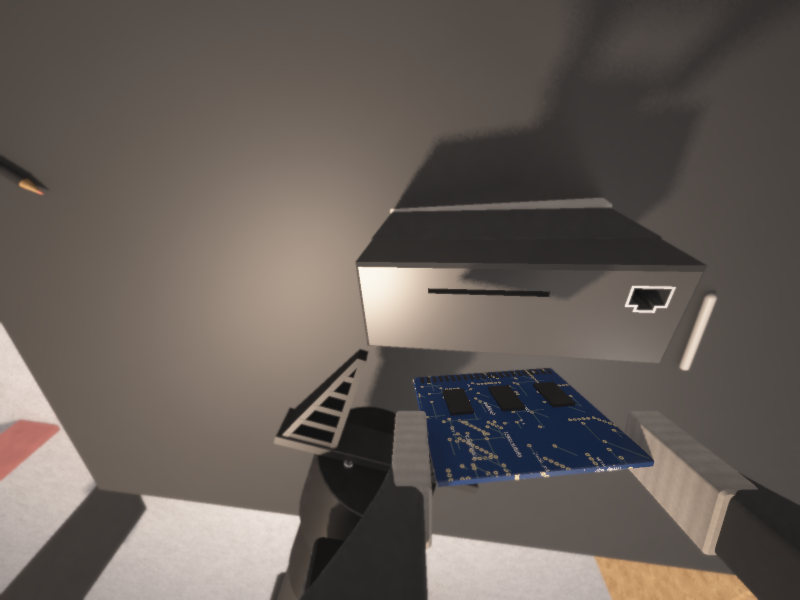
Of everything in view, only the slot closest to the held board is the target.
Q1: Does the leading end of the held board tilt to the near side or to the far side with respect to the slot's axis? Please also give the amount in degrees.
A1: far side, 11 degrees

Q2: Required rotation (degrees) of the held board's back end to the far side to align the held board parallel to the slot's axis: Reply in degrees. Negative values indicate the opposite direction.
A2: 11

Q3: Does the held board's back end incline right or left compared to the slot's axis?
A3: right

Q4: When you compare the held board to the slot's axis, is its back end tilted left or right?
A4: right

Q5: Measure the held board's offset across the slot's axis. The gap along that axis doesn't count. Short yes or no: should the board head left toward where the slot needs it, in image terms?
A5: No

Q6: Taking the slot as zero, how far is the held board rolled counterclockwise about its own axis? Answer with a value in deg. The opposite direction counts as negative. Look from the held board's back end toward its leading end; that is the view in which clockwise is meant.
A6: -1

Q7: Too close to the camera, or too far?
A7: Too far.

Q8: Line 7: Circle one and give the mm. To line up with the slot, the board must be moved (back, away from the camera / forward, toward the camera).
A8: Forward, toward the camera, 12.5 mm

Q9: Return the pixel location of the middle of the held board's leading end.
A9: [482, 374]

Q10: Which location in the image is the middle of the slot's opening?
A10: [486, 292]

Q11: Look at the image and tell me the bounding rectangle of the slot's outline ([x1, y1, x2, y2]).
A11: [428, 288, 550, 297]

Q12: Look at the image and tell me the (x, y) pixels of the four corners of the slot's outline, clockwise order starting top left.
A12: [428, 288], [550, 291], [549, 297], [428, 293]

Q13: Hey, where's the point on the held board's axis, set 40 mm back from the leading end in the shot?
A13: [548, 473]

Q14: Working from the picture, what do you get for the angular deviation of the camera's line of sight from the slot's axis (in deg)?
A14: 29 degrees

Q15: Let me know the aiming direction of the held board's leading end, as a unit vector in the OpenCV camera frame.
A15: [-0.08, -0.28, 0.96]

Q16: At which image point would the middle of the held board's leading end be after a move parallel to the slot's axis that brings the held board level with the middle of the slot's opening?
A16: [478, 319]
